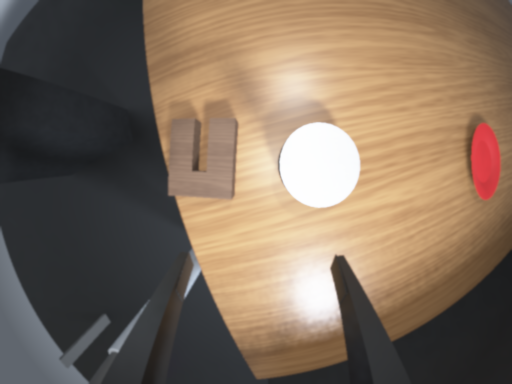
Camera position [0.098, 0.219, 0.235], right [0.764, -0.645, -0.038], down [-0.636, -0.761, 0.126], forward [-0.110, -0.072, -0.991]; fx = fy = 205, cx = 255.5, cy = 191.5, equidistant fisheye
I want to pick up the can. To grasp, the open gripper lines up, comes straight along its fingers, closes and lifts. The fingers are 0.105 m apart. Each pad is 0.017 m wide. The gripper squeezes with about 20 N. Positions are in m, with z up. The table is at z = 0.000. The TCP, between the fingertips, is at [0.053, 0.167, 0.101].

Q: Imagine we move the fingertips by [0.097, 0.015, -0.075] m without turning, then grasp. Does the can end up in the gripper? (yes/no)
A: yes

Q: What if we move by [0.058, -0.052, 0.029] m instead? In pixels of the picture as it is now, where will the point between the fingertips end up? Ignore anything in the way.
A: [379, 278]

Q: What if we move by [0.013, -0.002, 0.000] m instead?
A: [278, 254]
